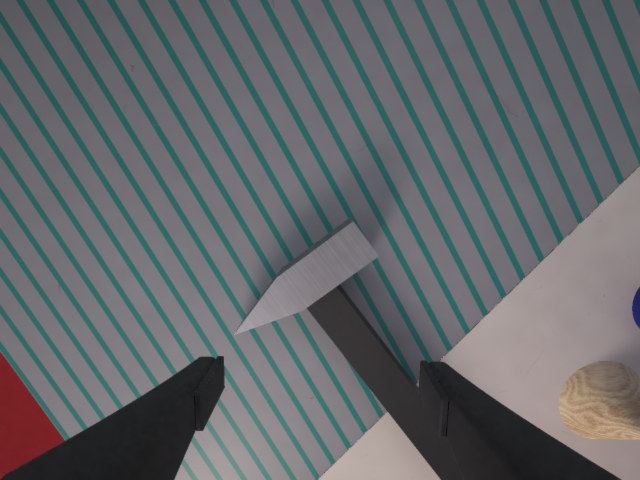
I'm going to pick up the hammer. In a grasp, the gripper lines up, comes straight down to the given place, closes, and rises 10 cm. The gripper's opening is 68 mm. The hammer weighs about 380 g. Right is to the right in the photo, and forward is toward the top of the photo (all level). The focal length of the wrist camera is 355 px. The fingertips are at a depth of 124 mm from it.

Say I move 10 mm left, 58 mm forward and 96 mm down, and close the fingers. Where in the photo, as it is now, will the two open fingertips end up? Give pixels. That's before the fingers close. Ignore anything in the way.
[249, 196] and [364, 198]

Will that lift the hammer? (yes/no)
no
